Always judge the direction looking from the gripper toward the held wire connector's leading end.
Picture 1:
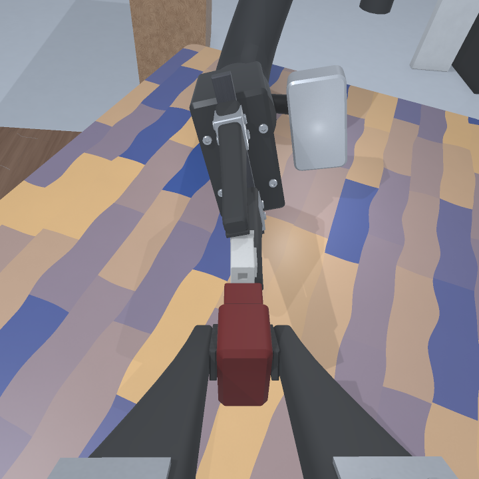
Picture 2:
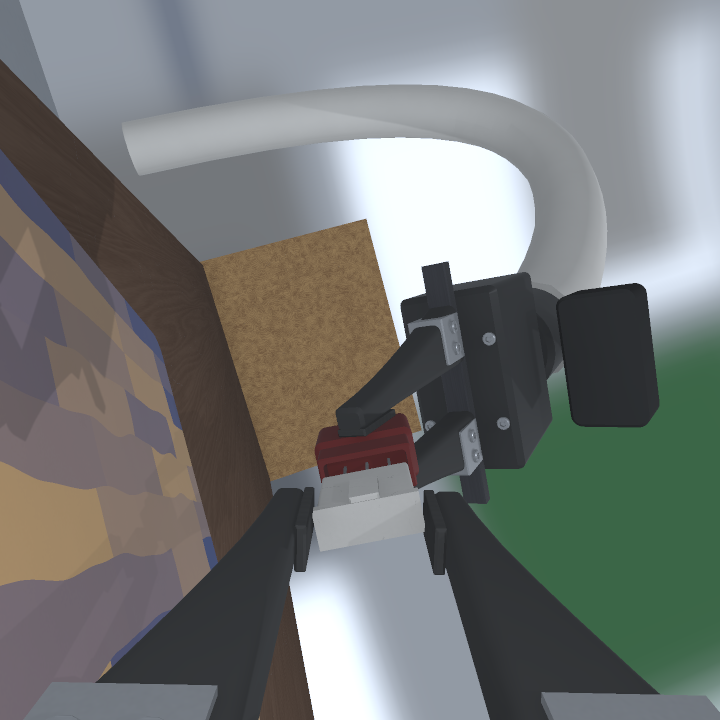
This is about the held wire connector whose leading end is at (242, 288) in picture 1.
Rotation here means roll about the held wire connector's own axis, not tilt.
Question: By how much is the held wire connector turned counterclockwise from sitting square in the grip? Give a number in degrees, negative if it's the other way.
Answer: 12.7

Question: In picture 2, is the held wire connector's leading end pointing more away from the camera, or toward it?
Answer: away
